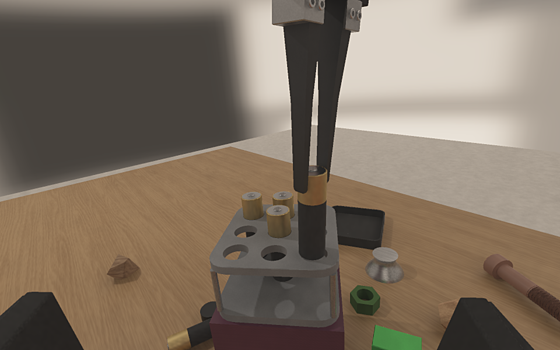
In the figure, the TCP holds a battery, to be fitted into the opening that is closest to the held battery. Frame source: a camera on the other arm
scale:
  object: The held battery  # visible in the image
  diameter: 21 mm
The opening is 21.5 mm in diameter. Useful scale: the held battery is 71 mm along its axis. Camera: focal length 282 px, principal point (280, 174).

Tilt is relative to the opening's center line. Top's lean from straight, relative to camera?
3° toward the camera.

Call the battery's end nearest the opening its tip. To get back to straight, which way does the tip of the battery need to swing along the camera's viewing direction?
Toward the camera

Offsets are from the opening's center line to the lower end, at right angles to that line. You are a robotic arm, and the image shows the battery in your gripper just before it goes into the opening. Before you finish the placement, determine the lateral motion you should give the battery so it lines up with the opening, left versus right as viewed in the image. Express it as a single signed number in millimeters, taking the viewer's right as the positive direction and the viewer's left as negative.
+2 mm

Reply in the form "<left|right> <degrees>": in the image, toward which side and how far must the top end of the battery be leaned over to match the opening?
left 2

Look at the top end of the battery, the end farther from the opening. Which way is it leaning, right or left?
Right

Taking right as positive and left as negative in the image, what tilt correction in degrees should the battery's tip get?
2°
